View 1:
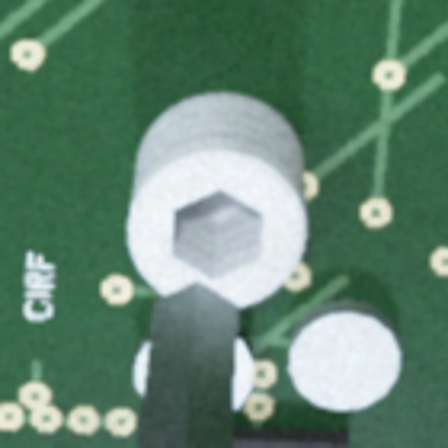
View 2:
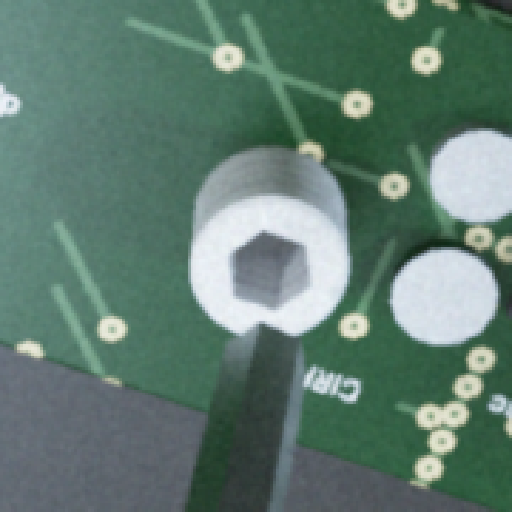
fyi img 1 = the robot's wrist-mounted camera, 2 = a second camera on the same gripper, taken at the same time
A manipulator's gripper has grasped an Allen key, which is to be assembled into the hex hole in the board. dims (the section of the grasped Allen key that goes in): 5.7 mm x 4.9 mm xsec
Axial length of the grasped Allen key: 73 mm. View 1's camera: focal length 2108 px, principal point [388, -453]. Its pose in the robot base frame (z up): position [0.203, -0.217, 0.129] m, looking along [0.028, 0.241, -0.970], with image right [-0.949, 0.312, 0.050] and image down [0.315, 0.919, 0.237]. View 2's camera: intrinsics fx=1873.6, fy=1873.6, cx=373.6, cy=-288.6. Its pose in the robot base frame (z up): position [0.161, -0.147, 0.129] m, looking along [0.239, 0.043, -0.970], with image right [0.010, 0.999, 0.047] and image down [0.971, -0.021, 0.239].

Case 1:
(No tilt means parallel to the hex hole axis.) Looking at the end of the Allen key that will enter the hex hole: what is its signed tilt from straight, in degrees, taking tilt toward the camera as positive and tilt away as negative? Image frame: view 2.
-2°
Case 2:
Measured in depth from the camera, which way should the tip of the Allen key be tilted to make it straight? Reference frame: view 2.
Toward the camera
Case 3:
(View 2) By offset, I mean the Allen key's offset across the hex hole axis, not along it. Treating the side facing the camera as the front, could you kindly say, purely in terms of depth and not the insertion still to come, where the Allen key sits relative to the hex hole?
Behind it
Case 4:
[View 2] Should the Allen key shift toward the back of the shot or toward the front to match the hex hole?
Toward the front
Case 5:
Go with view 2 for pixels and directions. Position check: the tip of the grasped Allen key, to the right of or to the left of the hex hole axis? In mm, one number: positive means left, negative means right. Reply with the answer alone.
+0.1
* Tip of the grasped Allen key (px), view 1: [194, 322]
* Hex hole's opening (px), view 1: [217, 235]
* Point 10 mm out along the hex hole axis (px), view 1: [212, 330]
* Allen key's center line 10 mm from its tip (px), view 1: [187, 414]
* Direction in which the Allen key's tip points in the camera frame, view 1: [-0.05, -0.13, 0.99]
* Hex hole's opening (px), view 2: [269, 271]
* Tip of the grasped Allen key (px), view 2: [266, 357]
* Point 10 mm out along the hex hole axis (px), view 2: [268, 352]
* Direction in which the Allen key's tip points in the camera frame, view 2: [0.06, -0.20, 0.98]
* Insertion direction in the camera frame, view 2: [-0.05, -0.24, 0.97]
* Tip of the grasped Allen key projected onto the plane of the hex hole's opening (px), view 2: [268, 284]
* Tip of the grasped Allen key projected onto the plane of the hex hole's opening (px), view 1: [200, 238]
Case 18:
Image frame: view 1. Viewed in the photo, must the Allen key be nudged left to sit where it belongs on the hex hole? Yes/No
No
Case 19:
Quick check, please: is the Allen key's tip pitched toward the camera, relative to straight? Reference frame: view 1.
No
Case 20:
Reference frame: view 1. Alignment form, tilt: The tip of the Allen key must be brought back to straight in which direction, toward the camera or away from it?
The tip must be brought back 6° toward the camera.
